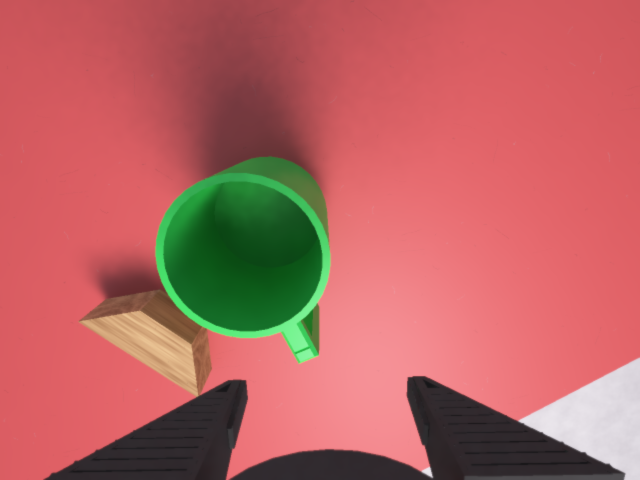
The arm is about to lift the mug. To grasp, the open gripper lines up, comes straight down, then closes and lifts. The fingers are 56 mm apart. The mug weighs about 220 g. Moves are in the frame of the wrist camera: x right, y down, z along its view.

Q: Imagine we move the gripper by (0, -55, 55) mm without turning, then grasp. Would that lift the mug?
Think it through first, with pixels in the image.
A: Open fingertips: (268, 235) and (381, 232)
Their height above the table: 70 mm
Way in: clear.
The fingers overlap it by 20 mm from their tips.
Width at the pads: 4 mm
Once gripped, the pads press on it about 10° from head-on.
Weight: about 220 g
Center of mass: (265, 239), 36 mm horizontally from the middle of where it's gripped
The pads can hold that.
Answer: Yes

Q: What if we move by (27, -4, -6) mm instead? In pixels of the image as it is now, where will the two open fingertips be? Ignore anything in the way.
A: (325, 385) and (492, 381)

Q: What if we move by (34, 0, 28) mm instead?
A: (339, 363) and (471, 361)

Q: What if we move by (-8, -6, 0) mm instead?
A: (223, 372) and (382, 369)

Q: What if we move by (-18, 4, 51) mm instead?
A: (230, 355) and (345, 353)
